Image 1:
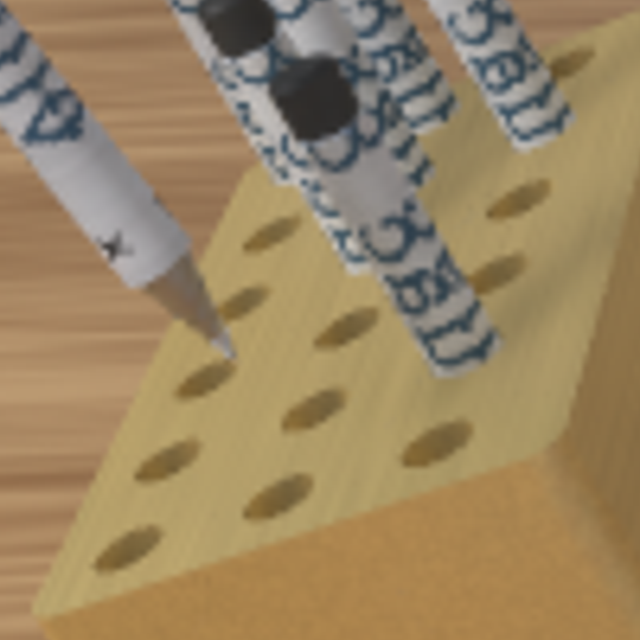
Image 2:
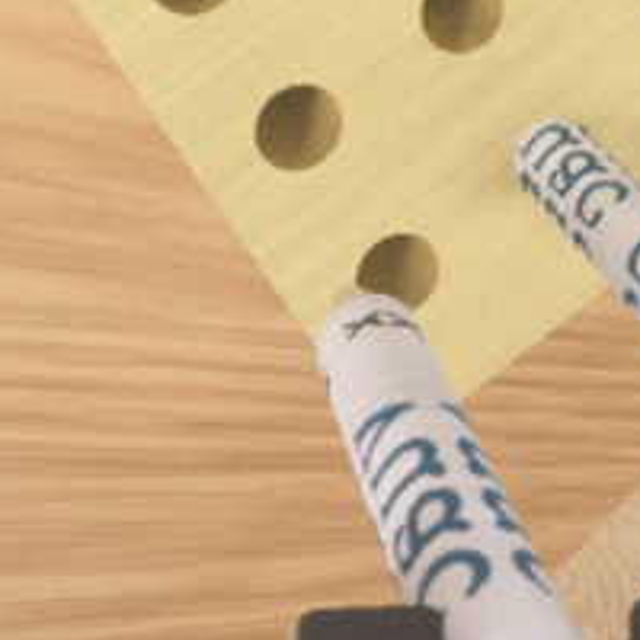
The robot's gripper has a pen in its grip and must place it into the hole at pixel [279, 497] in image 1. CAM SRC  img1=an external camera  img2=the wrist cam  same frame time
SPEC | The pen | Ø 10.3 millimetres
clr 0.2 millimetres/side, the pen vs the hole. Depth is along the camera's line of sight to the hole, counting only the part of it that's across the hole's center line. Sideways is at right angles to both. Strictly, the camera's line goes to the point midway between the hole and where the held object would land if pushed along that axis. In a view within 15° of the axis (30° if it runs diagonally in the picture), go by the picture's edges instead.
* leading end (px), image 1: (234, 358)
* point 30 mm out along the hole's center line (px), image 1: (167, 310)
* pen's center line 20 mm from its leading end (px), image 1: (141, 240)
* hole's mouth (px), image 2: (298, 127)
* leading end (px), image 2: (342, 284)
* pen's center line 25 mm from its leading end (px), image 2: (385, 383)
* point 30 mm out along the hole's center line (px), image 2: (365, 234)
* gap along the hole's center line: 22 mm
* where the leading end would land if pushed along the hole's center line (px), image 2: (295, 199)
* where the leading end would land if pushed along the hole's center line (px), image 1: (320, 500)

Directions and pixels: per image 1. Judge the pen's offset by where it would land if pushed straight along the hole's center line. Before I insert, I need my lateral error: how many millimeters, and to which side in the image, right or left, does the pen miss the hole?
4 mm, right

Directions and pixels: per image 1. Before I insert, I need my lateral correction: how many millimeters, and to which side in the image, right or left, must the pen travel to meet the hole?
4 mm, left

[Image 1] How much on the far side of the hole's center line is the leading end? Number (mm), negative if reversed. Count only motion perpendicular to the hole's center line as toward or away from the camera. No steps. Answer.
-8

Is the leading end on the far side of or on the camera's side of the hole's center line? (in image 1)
camera's side

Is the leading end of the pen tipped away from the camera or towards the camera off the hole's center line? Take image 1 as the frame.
towards

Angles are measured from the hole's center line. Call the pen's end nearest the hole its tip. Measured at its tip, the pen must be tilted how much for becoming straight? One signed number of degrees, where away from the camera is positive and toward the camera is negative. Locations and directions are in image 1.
+1.8°

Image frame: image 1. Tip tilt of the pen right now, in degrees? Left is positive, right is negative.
-7.4°

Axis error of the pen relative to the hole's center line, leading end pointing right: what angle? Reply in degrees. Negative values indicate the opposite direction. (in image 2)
+2.1

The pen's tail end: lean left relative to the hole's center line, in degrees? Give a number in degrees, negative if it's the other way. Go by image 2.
+2.1
